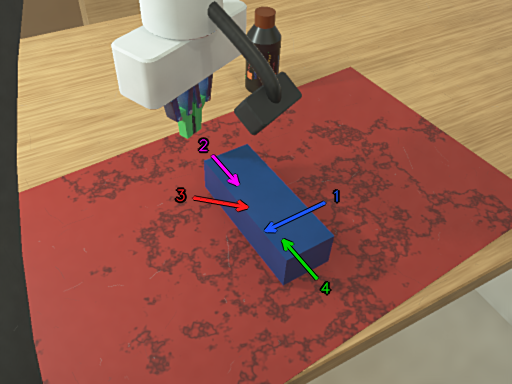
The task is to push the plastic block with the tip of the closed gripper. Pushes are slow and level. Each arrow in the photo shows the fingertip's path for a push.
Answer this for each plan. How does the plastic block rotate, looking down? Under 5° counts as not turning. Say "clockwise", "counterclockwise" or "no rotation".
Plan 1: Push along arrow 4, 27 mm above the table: no rotation
